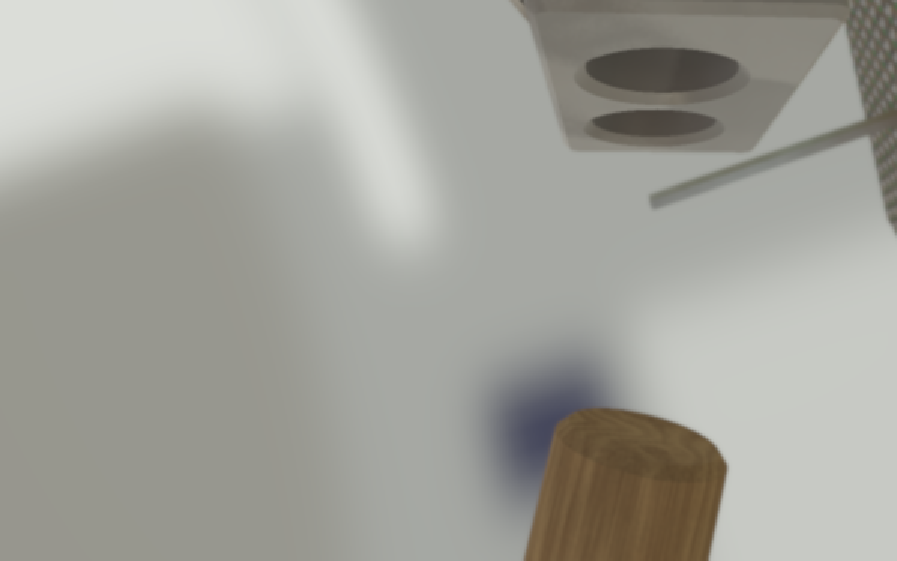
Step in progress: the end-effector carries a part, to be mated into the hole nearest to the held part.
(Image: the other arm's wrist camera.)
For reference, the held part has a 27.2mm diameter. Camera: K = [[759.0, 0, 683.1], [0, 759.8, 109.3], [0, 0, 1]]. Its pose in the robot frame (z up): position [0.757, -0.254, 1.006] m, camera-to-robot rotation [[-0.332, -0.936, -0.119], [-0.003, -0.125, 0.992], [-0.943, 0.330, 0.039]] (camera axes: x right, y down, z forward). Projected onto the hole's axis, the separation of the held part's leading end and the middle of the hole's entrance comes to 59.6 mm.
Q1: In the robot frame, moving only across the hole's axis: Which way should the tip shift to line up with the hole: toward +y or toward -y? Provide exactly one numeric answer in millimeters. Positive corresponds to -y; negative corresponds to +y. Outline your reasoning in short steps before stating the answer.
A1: Move to the right ≈ 3.0 mm, along [-0.34, 0.03, -0.94]
Move further from the camera ≈ 5.2 mm, along [-0.37, 0.91, 0.17]
y: 3.0 × 0.03 + 5.2 × 0.91 = 4.8 mm
Answer: -4.8
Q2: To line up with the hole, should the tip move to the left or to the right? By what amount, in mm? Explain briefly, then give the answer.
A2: Tip at (644, 434), hole at (662, 79)
Gap along the axis ≈ 59.6 mm
Pushed straight in, it lands at (646, 70)
Its miss has a component of 16.5 px to the left
Scale that way ≈ 5.55 px/mm
Offset = 16.5 / 5.55 = 3.0 mm
Answer: 3.0 mm right
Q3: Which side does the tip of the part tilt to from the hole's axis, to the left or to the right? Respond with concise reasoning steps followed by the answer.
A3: Tip at (644, 434)
10 mm back along its center line: (629, 501)
If it were straight, that would be at (644, 506)
The difference has a component of 15.1 px to the left
At about 6.6 px/mm, that's 15.1 / 6.6 = 2.3 mm
Its back end leans asin(2.3 / 10) = 13° that way, so its tip points to the right
Answer: Right
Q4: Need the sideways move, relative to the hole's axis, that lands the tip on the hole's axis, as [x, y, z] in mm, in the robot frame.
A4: [-2.9, 4.8, -1.9]
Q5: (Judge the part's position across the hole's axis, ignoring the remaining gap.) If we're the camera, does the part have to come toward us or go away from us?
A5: away from us
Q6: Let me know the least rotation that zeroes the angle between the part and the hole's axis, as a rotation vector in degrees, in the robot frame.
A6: [8, -12, 7]
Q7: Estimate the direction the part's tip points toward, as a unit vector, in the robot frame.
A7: [0.81, 0.25, -0.53]
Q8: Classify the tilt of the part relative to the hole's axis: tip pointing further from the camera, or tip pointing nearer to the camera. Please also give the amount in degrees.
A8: 10° nearer
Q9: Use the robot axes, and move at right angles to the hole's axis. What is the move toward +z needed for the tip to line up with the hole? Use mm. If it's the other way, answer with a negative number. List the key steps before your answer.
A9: Move to the right ≈ 3.0 mm, along [-0.34, 0.03, -0.94]
Move further from the camera ≈ 5.2 mm, along [-0.37, 0.91, 0.17]
z: 3.0 × -0.94 + 5.2 × 0.17 = -1.9 mm
Answer: -1.9
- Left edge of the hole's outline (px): (585, 79)
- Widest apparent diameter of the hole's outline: 154 px
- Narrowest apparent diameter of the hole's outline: 50 px
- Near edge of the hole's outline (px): (663, 51)
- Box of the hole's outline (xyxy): [585, 52, 739, 102]
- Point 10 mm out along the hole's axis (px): (662, 132)
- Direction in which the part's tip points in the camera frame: [0.22, -0.97, 0.13]
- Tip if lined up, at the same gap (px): (663, 430)
